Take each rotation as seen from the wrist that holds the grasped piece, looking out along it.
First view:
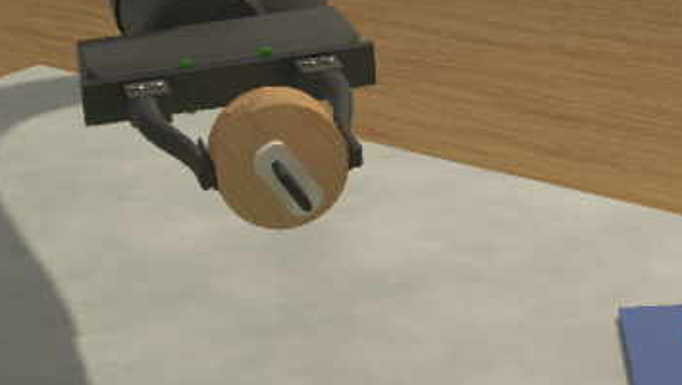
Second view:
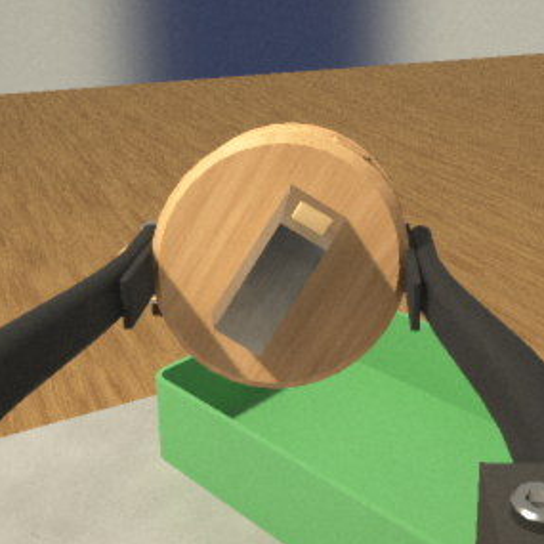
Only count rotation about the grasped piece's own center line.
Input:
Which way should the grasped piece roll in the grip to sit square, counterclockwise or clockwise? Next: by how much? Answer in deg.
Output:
32° counterclockwise
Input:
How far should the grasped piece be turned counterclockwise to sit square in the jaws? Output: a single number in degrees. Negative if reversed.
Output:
32
